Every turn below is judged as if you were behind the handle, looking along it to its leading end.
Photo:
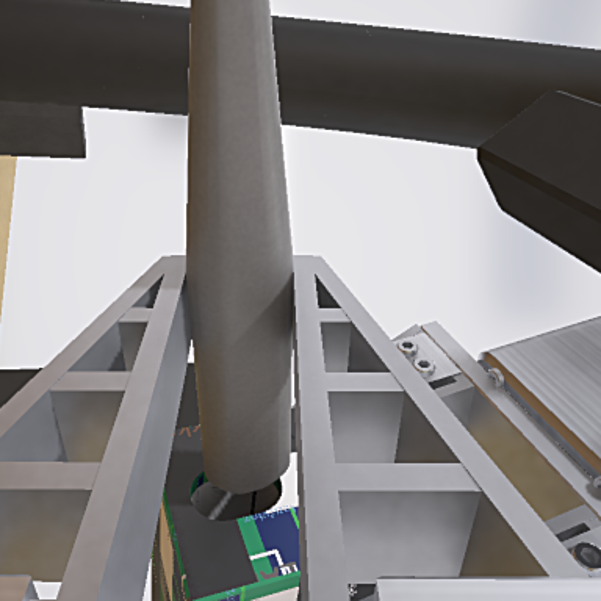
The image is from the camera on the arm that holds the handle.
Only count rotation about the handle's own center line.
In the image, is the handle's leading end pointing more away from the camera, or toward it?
Away

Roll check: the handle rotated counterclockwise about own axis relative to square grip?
Yes
